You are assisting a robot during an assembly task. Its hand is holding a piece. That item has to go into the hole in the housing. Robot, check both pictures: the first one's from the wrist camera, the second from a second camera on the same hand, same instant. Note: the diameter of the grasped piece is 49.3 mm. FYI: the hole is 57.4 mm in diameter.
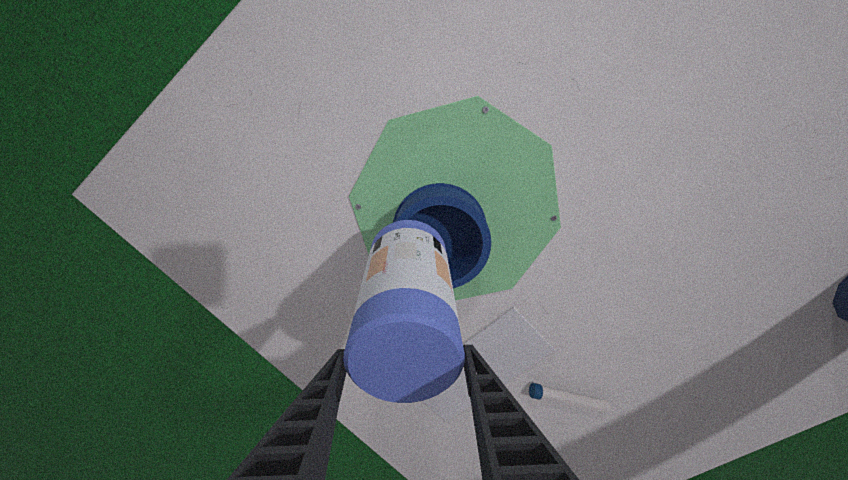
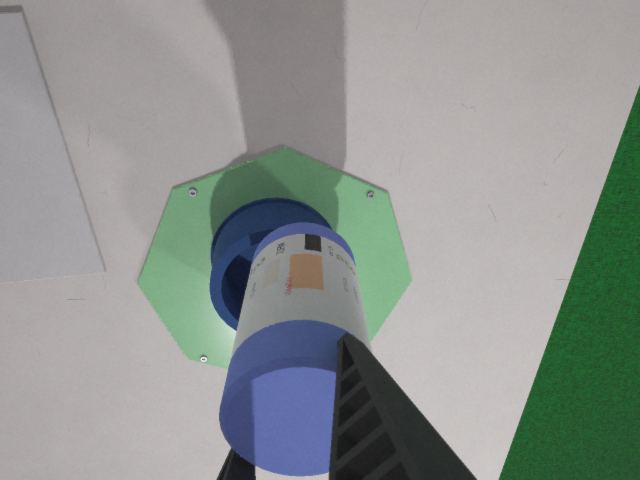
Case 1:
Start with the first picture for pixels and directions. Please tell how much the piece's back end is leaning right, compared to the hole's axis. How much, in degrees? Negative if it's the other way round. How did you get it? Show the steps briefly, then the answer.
Leading end at [408, 253]
50 mm back along its center line: [406, 299]
If it were straight, that would be at [402, 291]
The difference has a component of 4.4 px right
At about 1.92 px/mm, that's 4.4 / 1.92 = 2.3 mm
Its back end leans asin(2.3 / 50) = 3° that way, so its leading end points left
Answer: 3

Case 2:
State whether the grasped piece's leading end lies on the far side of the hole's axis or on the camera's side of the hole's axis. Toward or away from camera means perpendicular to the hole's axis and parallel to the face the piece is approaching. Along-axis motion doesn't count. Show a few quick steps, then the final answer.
The first picture: leading end at [408, 253], hole at [440, 245]
The second picture: leading end at [303, 267], hole at [278, 288]
Let g be the gap along the axis, d the offset away from the first picture's camera, and s the offset to the right in the first picture
s ≈ -21.5 mm
In the first picture it looks 3.1 mm out along the axis: 0.37 g + 0.92 d + 0.12 s = 3.1
In the second picture it looks -9.1 mm out along the axis: 0.57 g - 0.57 d + 0.59 s = -9.1
Solving: g = 8.9 mm, d = 2.6 mm
Answer: far side

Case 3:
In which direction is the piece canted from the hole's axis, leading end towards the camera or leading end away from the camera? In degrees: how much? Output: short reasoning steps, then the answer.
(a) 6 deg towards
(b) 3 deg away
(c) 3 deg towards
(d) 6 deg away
If it were straight, the piece would be seen about 23° from end-on
It's seen about 29° from end-on
Its back end leans 29 - 23 = 6° away from the camera, so its leading end points towards the camera
Answer: a
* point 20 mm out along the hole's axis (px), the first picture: [441, 257]
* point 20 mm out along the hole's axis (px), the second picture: [280, 312]
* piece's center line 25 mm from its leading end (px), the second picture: [303, 296]
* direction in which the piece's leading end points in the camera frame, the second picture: [-0.03, -0.45, 0.89]
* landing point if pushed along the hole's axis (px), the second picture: [302, 257]
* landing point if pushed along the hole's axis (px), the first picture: [409, 248]
